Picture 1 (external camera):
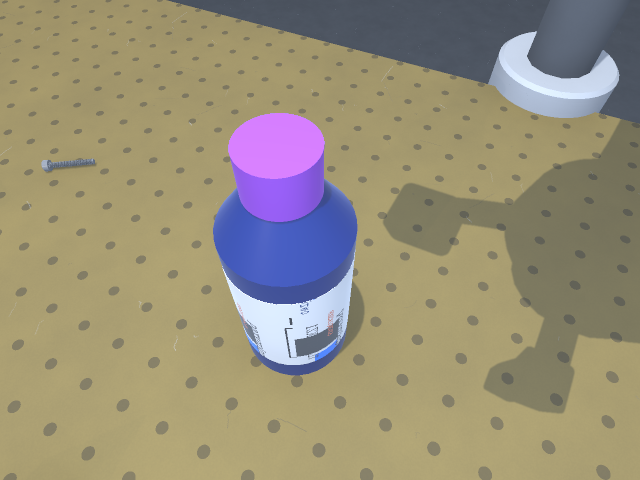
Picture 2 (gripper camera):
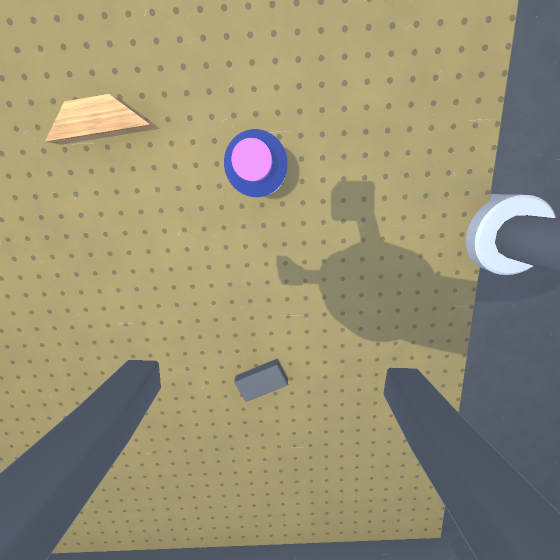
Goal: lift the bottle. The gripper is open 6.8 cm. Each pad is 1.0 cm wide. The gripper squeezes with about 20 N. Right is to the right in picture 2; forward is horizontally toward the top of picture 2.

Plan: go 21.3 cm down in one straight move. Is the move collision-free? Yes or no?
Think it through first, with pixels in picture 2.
Path of the gripper's tip: (273, 379) to (277, 247)
Height above the table: 27.3 cm to 6.0 cm
Nothing is in the way.
Answer: Yes
